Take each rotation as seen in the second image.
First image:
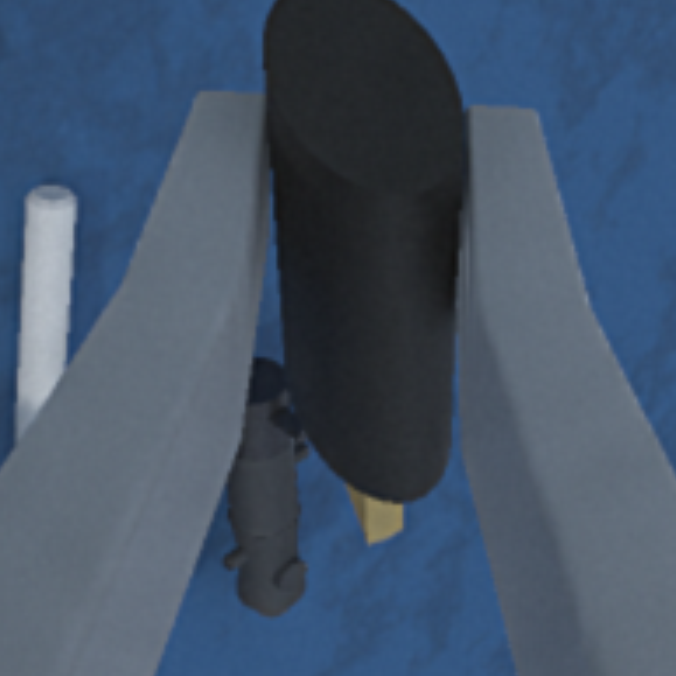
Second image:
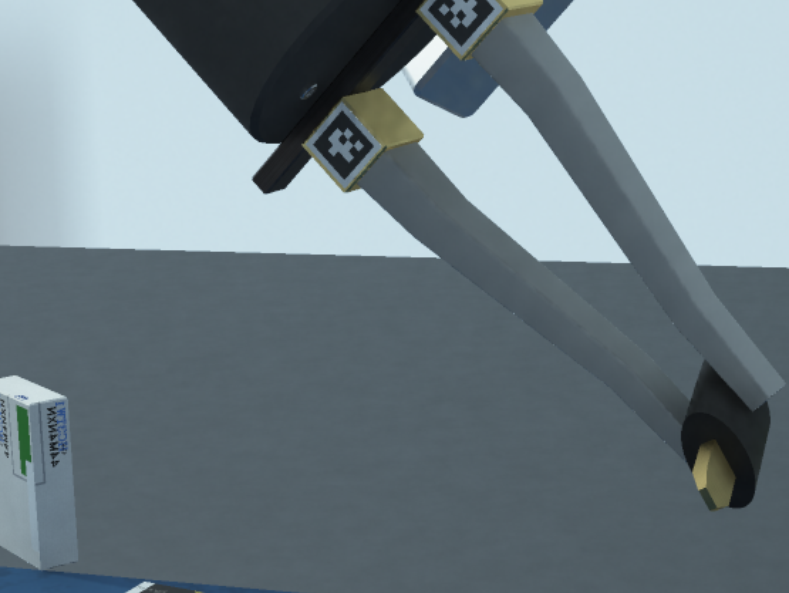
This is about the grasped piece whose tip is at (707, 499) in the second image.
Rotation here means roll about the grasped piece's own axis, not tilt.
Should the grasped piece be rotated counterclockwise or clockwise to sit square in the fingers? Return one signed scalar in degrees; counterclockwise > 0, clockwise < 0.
20

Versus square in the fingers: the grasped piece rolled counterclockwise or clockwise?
Clockwise

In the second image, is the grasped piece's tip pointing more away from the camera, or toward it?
Toward
